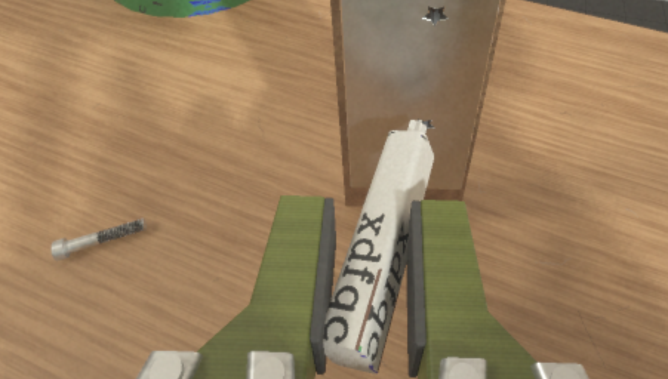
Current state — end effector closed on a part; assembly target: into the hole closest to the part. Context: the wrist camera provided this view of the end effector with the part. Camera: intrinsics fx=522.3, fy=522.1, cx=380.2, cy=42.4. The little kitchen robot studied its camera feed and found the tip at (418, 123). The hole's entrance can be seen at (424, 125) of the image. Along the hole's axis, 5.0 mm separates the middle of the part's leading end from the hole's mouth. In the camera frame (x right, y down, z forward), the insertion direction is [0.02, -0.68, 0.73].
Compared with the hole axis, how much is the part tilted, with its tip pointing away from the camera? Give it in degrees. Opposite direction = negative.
1
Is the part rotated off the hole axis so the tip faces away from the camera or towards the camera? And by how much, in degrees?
away, 1°
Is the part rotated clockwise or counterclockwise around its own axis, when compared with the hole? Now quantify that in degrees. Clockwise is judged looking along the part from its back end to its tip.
Unclear from this view: probably between 2° counterclockwise and 35° counterclockwise. I'd look again from closer, or from another side.
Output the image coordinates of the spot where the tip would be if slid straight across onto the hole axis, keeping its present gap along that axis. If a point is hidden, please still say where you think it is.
(425, 141)
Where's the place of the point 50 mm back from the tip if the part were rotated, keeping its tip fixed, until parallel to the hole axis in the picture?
(427, 353)
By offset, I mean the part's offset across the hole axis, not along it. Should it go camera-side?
No.
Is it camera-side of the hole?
Yes.
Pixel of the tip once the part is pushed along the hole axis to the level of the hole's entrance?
(417, 108)
